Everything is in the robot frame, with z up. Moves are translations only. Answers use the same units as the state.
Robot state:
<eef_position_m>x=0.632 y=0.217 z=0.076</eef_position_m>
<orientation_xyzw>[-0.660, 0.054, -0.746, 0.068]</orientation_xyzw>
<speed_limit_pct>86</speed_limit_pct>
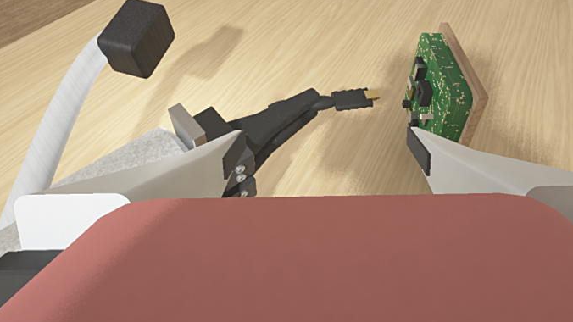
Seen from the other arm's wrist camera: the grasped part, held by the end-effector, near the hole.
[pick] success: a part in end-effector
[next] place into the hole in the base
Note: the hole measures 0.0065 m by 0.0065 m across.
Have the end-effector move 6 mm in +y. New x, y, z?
x=0.632 y=0.223 z=0.076
